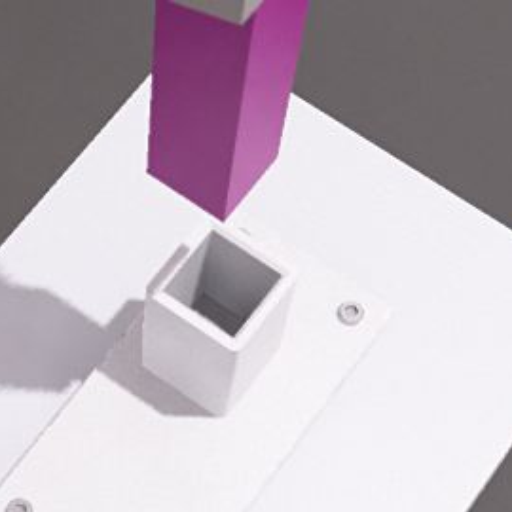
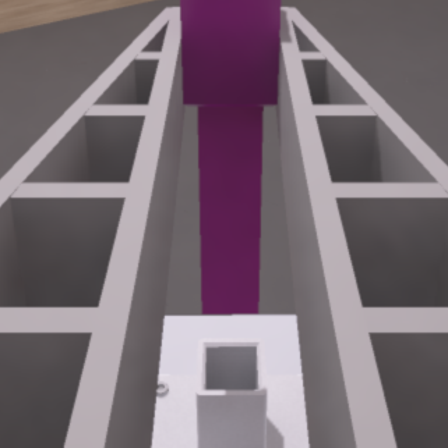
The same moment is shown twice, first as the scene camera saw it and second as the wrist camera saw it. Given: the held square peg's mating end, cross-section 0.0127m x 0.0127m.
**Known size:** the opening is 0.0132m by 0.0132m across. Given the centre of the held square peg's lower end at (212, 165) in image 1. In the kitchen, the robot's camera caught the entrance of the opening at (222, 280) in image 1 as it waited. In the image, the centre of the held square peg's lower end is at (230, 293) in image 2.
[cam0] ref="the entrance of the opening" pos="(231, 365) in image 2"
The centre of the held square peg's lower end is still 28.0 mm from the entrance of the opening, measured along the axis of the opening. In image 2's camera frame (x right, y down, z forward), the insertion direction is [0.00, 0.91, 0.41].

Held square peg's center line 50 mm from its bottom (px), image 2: (230, 103)

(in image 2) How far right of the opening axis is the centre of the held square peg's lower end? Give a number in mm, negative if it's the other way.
-0.3
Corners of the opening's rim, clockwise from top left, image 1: (212, 226), (283, 272), (233, 336), (161, 288)
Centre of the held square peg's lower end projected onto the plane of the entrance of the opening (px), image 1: (199, 263)

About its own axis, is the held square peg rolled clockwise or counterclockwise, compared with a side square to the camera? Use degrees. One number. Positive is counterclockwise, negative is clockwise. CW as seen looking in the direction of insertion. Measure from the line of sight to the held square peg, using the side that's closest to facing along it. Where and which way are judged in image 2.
0
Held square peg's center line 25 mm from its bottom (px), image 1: (226, 55)

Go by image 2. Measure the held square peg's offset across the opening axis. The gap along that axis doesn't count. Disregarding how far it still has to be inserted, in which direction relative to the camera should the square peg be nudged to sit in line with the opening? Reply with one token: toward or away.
away

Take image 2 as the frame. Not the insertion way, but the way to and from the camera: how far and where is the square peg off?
4.5 mm too close to the camera
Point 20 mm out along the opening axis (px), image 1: (233, 214)
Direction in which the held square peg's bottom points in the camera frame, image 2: [0.00, 0.91, 0.41]
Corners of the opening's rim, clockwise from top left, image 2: (205, 344), (256, 344), (258, 387), (204, 387)
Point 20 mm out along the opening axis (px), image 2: (231, 305)
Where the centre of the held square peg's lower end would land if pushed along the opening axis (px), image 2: (230, 380)
